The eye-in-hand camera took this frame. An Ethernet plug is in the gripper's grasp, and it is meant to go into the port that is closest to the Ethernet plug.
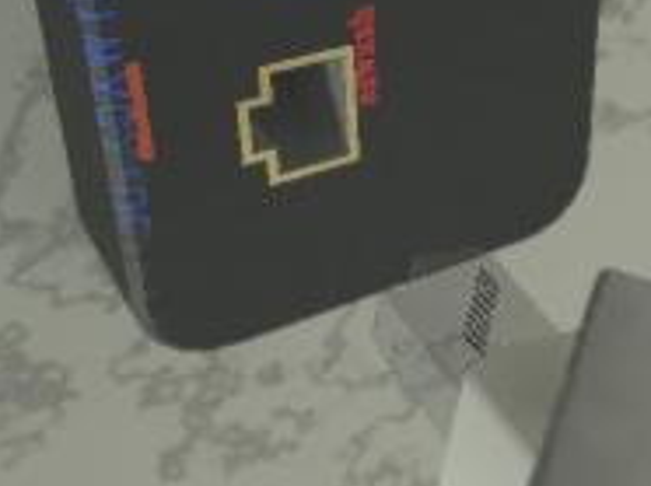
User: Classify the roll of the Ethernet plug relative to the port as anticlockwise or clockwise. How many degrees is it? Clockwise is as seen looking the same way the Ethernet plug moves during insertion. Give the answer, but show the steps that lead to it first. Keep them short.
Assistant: Across its leading end, its midline runs from x=387, y=312 to x=480, y=295
Matched to the port, that would run from x=386, y=321 to x=481, y=286
So it's rolled about 13° clockwise
So: Clockwise, 13°

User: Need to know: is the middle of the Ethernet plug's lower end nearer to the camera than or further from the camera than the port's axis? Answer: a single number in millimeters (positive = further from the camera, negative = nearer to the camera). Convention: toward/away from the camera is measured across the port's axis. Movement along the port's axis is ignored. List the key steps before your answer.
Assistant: Leading end at x=435, y=303, port at x=310, y=115
Gap along the axis ≈ 25.1 mm
Pushed straight in, it lands at x=315, y=151
Its miss has a component of 32.8 px further from the camera
Scale that way ≈ 7.96 px/mm
Offset = 32.8 / 7.96 = 4.1 mm
So: 4.1
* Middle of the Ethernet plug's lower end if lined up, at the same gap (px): x=432, y=266
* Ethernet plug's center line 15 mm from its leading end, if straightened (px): x=521, y=413
